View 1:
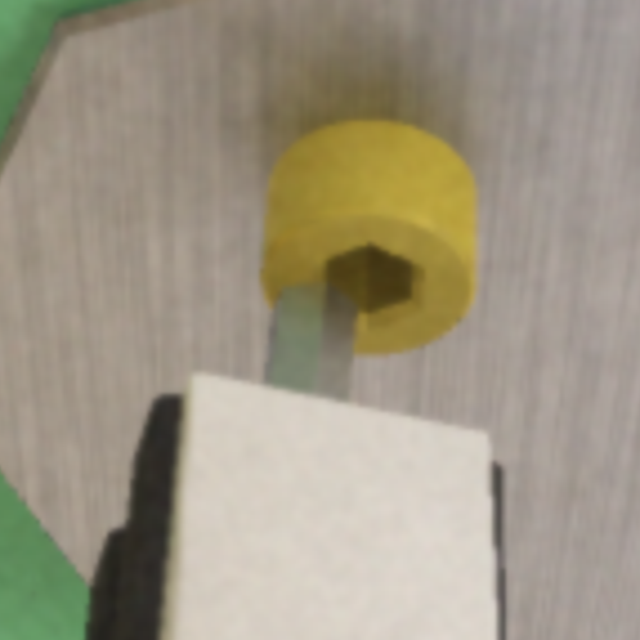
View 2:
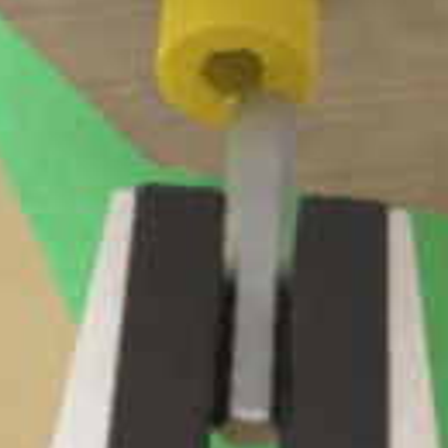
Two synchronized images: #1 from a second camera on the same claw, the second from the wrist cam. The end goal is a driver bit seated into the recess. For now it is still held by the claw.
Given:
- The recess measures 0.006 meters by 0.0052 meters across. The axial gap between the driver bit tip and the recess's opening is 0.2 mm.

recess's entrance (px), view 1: (368, 287)
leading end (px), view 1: (314, 307)
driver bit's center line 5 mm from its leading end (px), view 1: (307, 370)
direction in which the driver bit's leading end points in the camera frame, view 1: [0.05, -0.78, 0.62]
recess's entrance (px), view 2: (236, 78)
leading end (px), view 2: (263, 105)
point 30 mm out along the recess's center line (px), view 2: (213, 396)
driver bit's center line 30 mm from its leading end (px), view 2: (248, 429)
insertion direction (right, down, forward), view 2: [0.01, -0.79, 0.61]
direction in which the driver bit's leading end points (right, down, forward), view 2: [0.01, -0.81, 0.58]
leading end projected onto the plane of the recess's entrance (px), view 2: (264, 103)
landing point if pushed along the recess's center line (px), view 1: (315, 304)
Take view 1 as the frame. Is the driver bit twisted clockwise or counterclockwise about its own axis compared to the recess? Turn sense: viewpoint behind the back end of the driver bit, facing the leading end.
clockwise
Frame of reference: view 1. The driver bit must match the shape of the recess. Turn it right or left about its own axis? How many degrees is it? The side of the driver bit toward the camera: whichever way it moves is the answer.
left, 14°
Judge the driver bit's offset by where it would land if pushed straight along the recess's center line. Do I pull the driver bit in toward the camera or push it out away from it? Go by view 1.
Pull it in toward the camera, 1.7 mm.
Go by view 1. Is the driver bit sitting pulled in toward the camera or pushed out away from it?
Pushed out away from the camera, 1.7 mm.
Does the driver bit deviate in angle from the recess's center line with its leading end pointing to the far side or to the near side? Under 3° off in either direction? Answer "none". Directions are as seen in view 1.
none
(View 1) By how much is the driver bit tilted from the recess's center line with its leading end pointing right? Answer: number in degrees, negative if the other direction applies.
2
